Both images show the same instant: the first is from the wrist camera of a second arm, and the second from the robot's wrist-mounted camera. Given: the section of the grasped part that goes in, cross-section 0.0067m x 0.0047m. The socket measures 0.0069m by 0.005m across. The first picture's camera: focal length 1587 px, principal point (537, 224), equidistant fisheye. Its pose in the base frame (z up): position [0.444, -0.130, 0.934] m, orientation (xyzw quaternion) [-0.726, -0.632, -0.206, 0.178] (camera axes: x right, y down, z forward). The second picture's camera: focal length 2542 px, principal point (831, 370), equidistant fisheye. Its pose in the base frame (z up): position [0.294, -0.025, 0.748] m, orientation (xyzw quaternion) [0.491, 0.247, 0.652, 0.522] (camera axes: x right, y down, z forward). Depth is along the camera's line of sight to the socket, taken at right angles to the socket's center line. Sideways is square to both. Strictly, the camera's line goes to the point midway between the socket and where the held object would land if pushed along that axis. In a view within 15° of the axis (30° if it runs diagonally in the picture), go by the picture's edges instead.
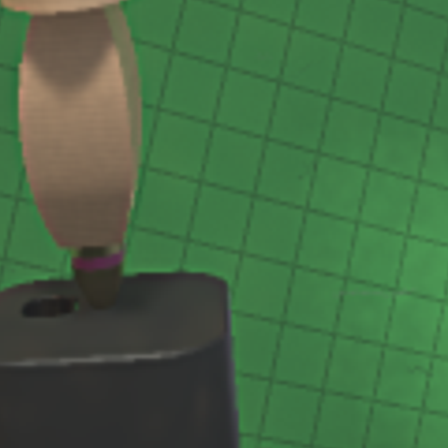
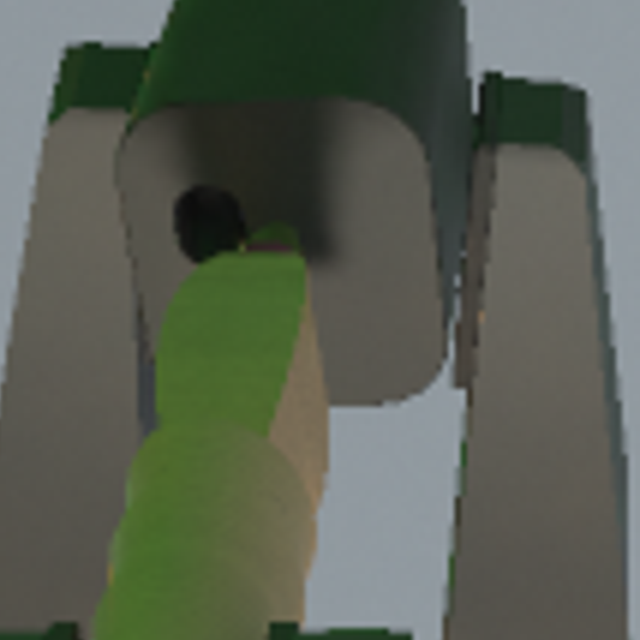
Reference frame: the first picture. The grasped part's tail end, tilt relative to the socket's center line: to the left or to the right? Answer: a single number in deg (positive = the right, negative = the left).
-2
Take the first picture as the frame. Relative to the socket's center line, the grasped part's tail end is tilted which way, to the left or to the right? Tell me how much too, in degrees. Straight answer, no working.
Left, 2°
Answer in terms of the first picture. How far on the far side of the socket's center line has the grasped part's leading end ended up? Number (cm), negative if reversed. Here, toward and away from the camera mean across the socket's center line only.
-0.16
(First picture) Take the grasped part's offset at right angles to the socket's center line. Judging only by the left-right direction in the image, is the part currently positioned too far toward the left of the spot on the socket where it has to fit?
No
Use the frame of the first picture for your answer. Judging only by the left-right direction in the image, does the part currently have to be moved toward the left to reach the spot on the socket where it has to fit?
Yes
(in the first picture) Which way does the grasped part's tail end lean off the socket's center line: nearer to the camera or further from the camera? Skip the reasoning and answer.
Nearer
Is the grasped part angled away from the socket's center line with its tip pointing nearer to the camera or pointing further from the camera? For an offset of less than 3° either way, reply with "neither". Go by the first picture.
Further
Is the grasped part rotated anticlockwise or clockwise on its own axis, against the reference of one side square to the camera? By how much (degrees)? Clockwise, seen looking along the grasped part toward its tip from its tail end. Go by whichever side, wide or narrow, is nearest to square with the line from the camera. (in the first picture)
Clockwise, 7°
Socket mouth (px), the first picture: (49, 306)
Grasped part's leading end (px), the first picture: (103, 303)
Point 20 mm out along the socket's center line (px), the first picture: (30, 86)
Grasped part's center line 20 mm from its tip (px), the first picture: (80, 85)
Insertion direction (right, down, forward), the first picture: [0.02, 0.97, 0.23]
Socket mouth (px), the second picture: (210, 227)
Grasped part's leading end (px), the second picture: (281, 239)
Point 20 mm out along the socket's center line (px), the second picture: (162, 395)
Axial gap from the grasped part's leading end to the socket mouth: 0.03 cm
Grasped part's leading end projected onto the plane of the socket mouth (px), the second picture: (281, 236)
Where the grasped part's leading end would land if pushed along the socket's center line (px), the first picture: (103, 306)
